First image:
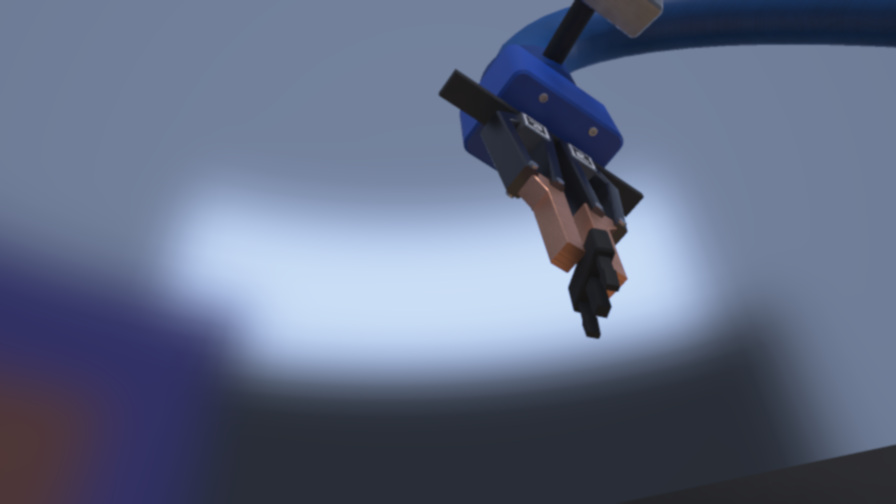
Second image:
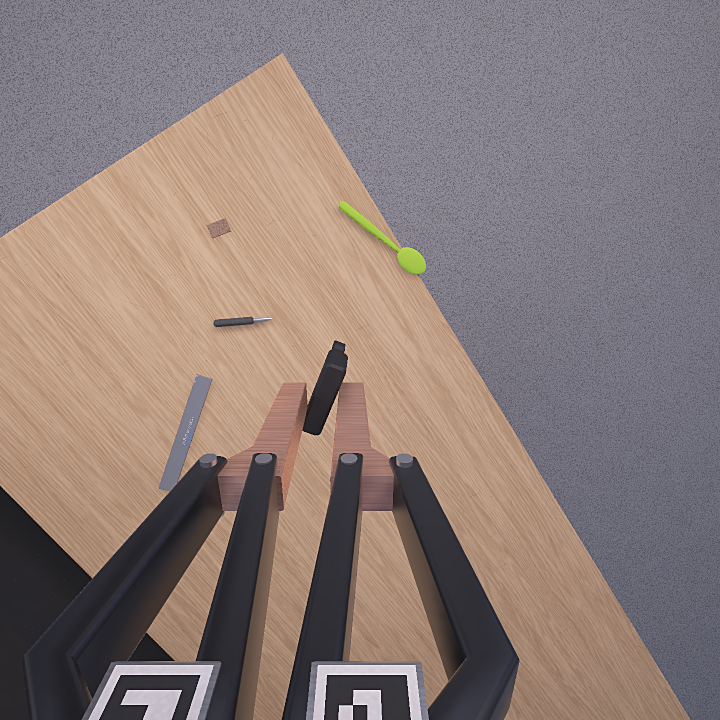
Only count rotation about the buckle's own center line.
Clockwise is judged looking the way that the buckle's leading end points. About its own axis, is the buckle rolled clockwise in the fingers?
yes
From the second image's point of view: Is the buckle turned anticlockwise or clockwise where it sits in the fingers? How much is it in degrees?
clockwise, 22 degrees
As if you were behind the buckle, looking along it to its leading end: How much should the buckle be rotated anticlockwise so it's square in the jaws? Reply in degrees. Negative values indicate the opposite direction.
+22
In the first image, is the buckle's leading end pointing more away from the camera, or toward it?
toward
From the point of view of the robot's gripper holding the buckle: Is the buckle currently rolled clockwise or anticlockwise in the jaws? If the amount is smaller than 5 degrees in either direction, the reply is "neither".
clockwise
